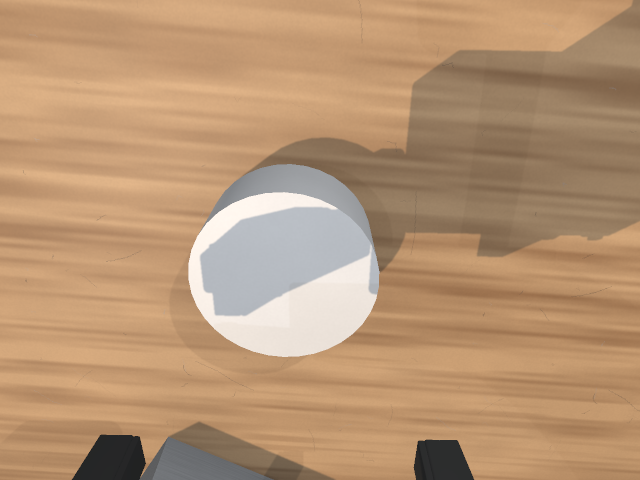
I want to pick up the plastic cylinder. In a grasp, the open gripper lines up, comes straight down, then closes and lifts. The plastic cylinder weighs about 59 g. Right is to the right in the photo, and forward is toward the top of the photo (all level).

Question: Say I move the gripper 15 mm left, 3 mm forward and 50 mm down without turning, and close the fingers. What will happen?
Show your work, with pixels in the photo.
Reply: Open fingertips: (148, 315) and (341, 318)
Their height above the table: 18 mm
Way in: a finger hits the plastic cylinder at (343, 340).
Answer: A finger hits the plastic cylinder on the way in.

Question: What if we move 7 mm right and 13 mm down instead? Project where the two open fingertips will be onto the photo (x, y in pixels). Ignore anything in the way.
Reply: (186, 405) and (431, 409)

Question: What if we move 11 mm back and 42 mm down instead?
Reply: (194, 362) and (388, 365)
